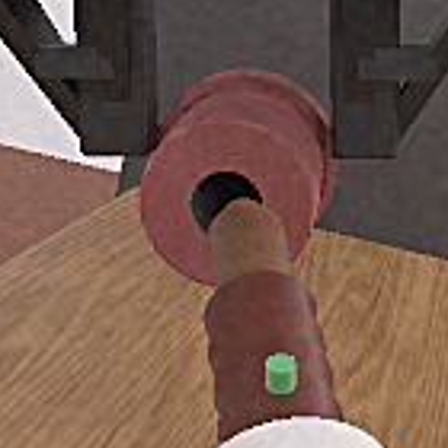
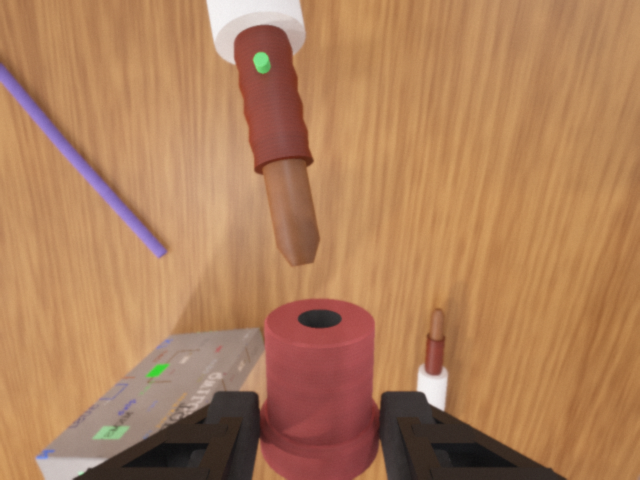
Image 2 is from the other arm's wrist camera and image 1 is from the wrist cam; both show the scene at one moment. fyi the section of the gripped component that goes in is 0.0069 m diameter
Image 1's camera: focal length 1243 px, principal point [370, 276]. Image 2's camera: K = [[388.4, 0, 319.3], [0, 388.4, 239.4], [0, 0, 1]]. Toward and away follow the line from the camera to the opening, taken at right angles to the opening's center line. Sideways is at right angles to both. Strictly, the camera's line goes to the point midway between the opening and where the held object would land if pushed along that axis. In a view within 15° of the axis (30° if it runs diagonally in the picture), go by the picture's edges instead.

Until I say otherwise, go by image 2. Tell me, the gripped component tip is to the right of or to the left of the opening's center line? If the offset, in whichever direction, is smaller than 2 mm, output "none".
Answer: left
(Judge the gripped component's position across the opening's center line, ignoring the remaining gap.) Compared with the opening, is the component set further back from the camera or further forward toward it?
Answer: Further forward
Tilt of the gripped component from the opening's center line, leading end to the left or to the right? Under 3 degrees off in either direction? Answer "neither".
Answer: right
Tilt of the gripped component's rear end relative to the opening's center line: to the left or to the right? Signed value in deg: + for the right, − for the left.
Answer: -10
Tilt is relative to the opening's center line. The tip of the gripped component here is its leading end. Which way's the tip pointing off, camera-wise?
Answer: Toward the camera.
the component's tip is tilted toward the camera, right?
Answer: yes
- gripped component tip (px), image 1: [242, 214]
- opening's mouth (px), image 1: [227, 206]
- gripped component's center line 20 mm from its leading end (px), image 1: [266, 346]
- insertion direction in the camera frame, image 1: [0.01, -0.32, 0.95]
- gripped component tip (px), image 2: [302, 264]
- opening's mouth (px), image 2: [319, 318]
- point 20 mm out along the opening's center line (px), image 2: [319, 198]
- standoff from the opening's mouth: 9.9 mm
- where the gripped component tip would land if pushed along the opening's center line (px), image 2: [303, 323]
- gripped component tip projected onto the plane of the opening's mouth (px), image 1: [252, 188]
